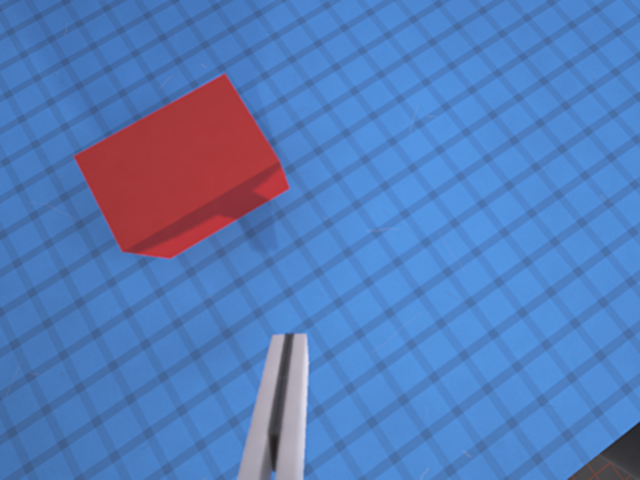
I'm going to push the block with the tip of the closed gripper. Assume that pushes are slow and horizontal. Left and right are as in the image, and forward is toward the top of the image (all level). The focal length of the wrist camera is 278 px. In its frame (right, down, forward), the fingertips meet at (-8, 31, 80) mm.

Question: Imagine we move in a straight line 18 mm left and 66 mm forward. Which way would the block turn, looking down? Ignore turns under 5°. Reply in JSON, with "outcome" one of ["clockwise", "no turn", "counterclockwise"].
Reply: {"outcome": "counterclockwise"}

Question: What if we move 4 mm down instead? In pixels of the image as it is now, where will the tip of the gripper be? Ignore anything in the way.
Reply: (292, 344)

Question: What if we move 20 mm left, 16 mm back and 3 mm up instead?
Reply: (216, 413)
